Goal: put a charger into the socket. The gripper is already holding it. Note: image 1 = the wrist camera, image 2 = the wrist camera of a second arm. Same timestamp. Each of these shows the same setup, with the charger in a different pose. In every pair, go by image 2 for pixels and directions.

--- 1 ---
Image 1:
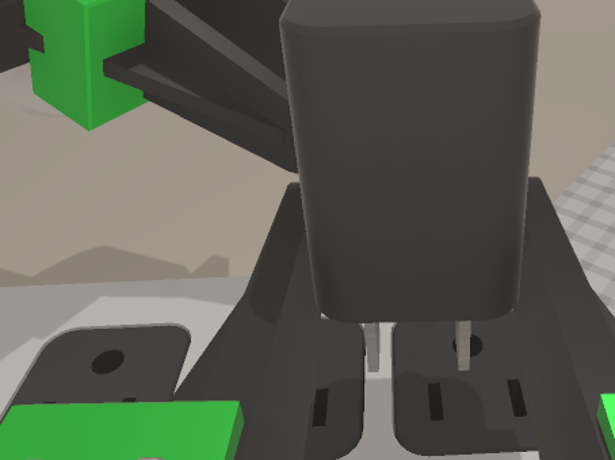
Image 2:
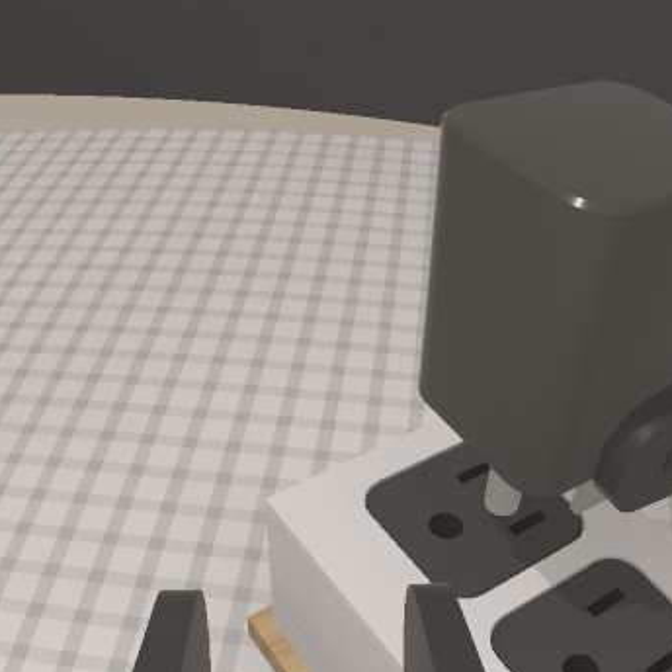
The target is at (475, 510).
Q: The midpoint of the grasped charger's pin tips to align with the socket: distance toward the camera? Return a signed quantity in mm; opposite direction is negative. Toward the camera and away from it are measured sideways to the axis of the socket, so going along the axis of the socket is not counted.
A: -4.6

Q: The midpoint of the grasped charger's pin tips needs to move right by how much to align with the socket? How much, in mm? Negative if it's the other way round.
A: -7.5

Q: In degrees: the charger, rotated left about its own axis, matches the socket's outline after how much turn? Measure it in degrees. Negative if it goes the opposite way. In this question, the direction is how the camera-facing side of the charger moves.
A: -2

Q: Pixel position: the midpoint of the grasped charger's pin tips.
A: (532, 489)

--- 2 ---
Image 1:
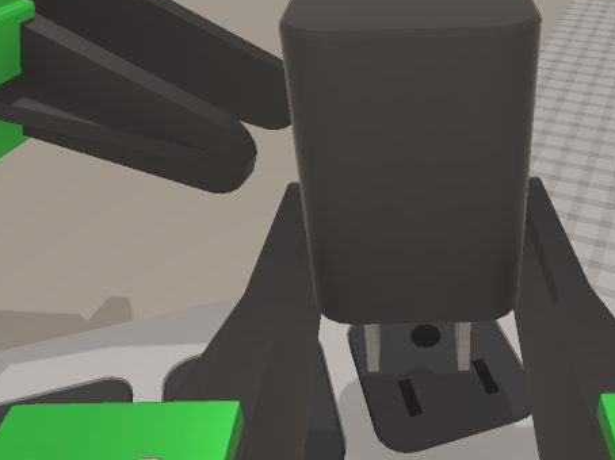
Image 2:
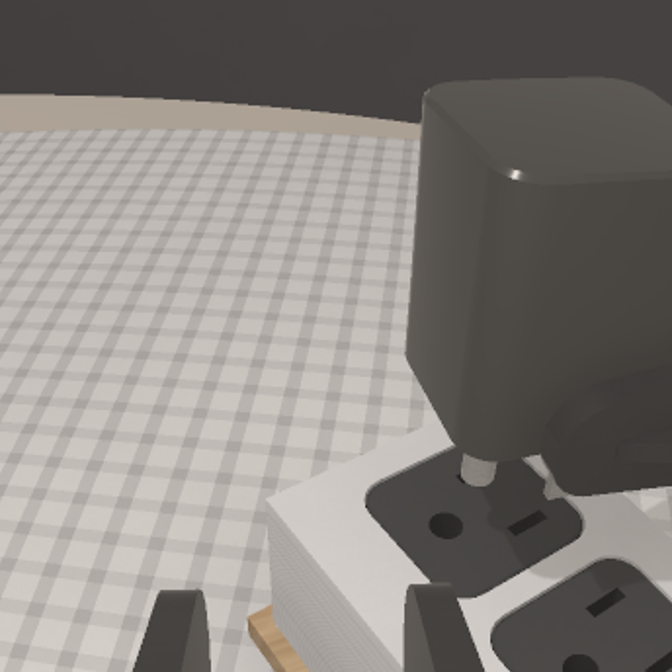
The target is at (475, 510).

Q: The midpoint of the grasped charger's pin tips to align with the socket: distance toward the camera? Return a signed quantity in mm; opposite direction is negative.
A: -1.0

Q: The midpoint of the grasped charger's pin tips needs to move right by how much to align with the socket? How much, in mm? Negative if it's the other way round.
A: -4.3

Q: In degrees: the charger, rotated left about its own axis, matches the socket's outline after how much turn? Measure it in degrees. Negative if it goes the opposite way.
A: -17

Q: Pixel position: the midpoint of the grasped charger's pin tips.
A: (514, 469)

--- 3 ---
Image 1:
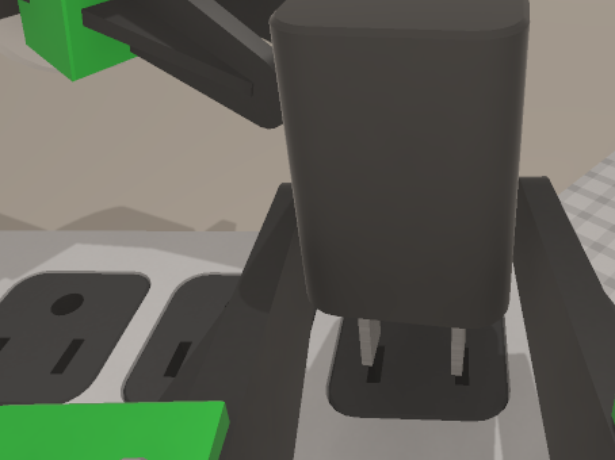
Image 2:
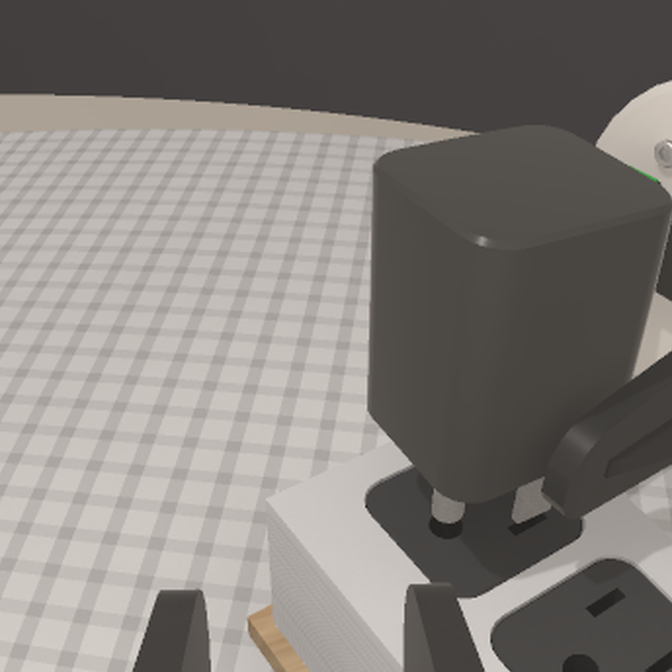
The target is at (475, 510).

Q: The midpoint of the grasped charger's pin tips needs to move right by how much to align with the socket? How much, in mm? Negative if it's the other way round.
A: -0.2

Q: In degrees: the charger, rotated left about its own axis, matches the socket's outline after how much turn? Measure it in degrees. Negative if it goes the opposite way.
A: -4

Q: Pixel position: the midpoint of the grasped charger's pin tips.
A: (479, 500)

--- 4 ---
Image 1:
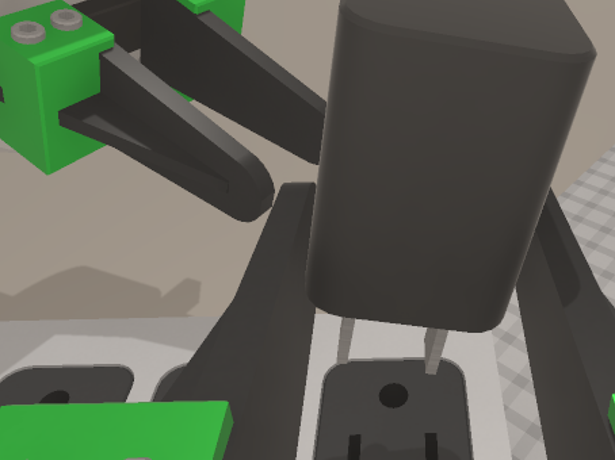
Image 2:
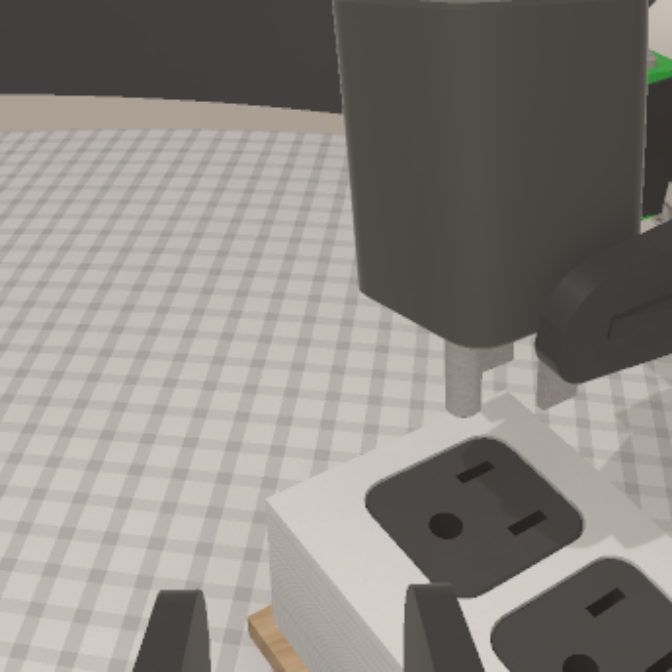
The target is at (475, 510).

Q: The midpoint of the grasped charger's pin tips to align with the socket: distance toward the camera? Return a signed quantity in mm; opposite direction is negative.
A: -0.2

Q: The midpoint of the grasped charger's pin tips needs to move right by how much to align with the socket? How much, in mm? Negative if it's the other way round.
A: 0.1

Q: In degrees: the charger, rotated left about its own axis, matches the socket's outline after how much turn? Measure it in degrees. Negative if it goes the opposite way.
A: 0

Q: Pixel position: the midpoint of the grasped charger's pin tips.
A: (496, 395)

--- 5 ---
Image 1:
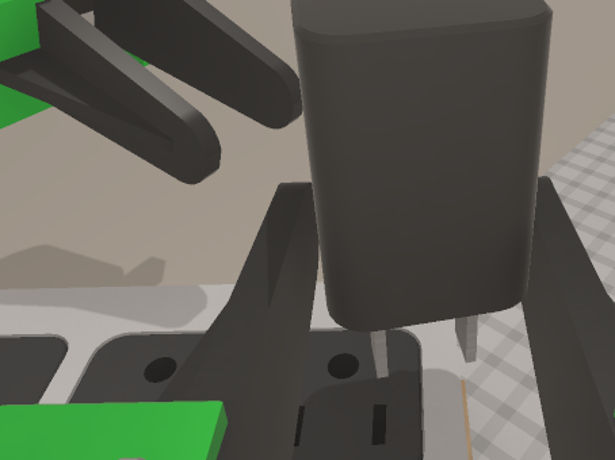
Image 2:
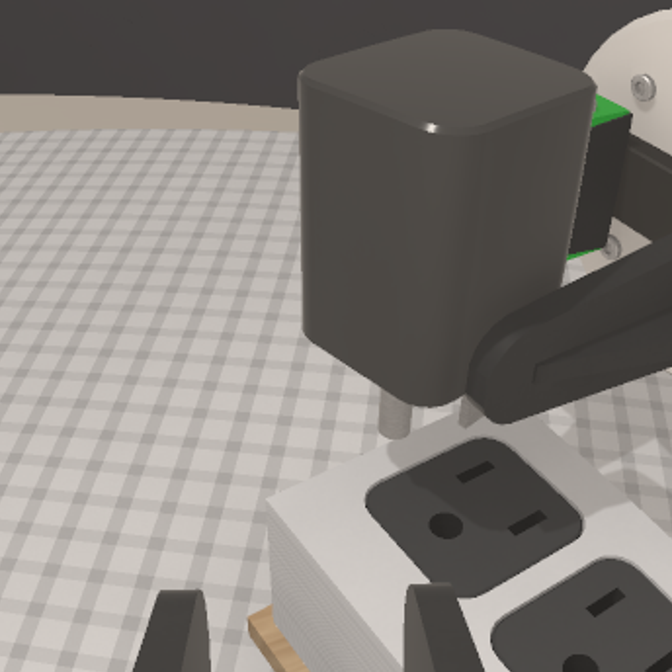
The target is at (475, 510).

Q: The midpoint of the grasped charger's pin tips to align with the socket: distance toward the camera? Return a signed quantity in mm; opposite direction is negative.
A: 6.8

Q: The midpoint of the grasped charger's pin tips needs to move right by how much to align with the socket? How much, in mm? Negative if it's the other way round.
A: 10.5

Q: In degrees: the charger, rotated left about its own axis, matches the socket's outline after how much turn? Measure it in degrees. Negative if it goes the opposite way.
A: 10

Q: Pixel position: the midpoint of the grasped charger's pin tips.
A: (420, 413)

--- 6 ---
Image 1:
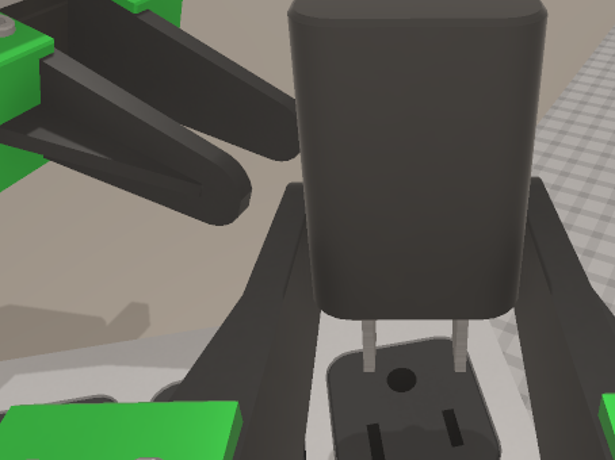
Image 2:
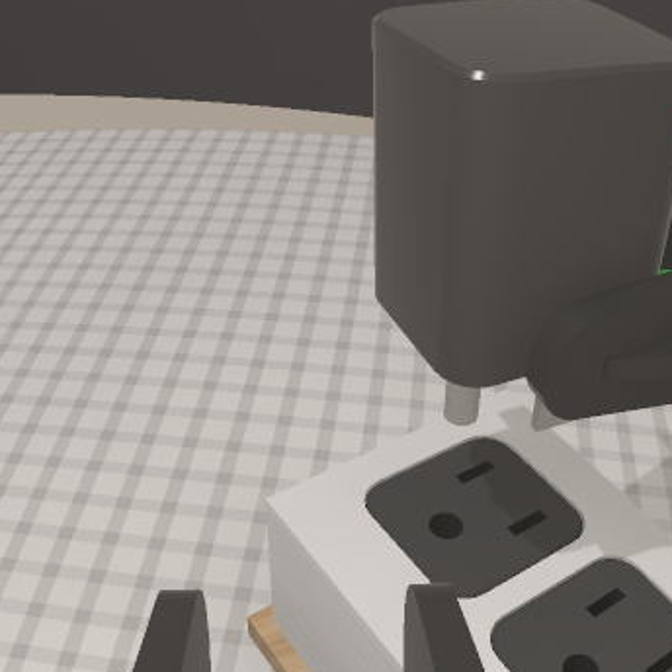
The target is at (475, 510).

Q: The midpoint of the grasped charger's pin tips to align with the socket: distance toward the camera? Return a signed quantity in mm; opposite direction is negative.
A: 1.9

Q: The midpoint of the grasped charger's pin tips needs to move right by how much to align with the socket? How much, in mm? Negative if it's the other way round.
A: -0.2

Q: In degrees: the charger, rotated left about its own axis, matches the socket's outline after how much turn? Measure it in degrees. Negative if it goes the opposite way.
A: -11

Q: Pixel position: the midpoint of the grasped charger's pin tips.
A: (497, 406)
